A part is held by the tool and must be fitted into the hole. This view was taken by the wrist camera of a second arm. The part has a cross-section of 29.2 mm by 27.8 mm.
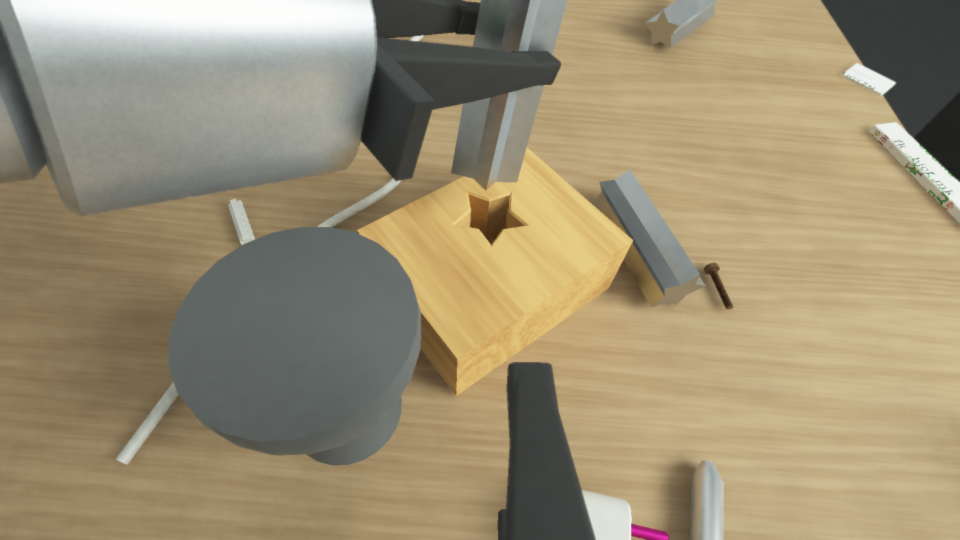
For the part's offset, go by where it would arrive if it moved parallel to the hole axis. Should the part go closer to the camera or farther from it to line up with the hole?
Closer
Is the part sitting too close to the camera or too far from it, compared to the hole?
Too far
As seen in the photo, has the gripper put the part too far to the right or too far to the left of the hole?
It has put it too far to the left.
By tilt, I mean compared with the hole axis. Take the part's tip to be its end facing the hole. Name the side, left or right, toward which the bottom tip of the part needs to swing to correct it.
right
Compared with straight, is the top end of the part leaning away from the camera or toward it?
Away
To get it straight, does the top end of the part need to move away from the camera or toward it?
Toward
